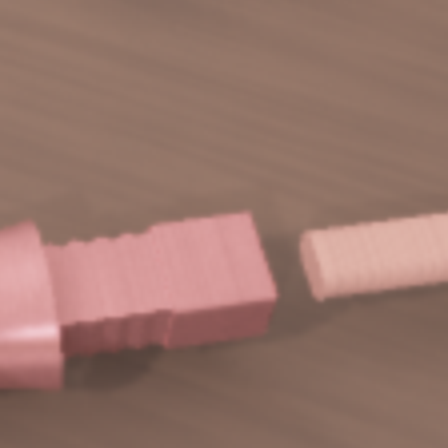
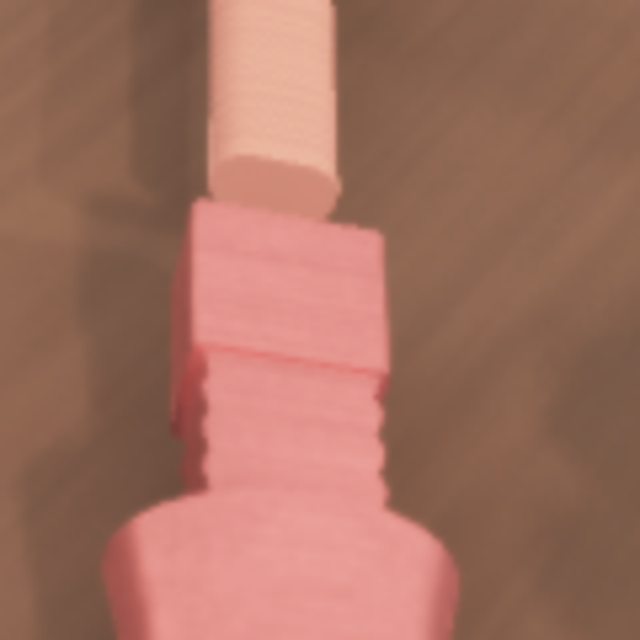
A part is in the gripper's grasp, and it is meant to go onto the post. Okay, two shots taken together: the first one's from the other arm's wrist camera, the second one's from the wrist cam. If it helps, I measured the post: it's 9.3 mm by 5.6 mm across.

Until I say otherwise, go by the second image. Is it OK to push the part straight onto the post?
Yes. It's lined up and straight, so guide it straight on.
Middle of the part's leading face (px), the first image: x=258, y=273
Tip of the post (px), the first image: x=311, y=265
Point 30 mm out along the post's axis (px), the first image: x=82, y=296
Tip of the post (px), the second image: x=273, y=189
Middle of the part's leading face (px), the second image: x=275, y=262
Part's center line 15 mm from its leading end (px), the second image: x=279, y=426
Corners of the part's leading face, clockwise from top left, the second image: x=193, y=195, x=384, y=230, x=350, y=325, x=168, y=294
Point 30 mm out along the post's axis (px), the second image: x=276, y=518
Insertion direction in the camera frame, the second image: [-0.06, -0.87, 0.49]
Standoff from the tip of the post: 0.007 m
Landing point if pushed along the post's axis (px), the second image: x=274, y=189
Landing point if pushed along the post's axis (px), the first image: x=311, y=265
